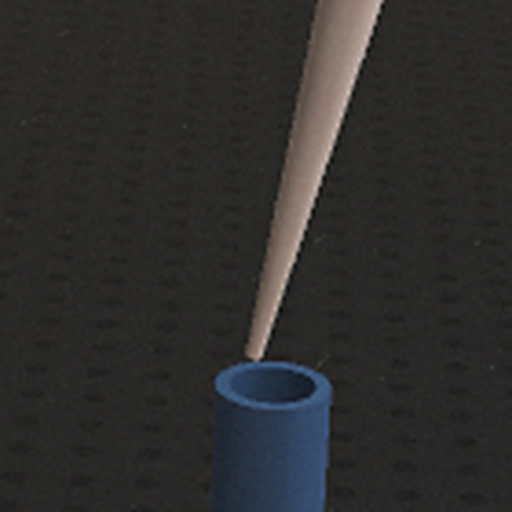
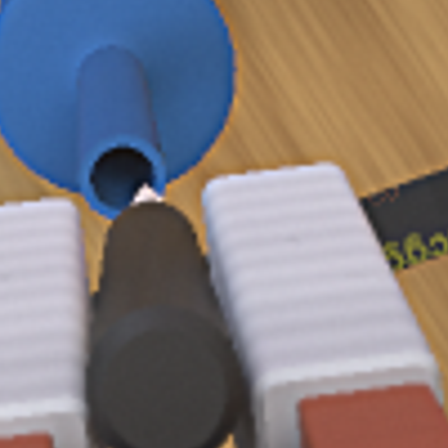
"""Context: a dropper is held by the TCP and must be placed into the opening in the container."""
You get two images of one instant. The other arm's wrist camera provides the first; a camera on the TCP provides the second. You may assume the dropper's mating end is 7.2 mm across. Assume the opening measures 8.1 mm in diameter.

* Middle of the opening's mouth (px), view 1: (273, 385)
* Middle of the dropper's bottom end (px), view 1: (253, 356)
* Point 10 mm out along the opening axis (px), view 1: (277, 285)
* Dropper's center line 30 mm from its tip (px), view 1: (334, 57)
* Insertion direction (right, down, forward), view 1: [-0.10, 0.88, 0.47]
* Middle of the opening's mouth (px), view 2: (123, 178)
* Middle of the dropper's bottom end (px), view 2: (146, 192)
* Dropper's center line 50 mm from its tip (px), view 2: (150, 242)
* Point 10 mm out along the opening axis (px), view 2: (125, 202)
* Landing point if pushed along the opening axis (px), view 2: (144, 183)
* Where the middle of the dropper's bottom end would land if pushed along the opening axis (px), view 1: (251, 393)
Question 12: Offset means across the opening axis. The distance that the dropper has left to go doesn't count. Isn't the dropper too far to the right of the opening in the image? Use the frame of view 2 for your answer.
Yes
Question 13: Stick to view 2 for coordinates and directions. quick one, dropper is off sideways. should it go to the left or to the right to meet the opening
to the left
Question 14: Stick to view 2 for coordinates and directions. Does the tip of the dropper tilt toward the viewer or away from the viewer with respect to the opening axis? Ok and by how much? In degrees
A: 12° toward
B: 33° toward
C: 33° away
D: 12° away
D
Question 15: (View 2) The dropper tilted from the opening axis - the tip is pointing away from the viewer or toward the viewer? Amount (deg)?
Away, 12°
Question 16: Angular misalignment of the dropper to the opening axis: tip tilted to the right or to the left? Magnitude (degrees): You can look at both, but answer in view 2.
Right, 1°
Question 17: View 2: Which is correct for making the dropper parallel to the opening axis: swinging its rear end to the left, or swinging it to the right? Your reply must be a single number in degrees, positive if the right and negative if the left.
1
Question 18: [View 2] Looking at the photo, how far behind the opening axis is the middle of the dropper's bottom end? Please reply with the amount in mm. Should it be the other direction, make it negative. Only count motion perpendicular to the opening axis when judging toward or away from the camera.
1
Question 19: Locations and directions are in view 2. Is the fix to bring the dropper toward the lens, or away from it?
Toward the lens, 1 mm.
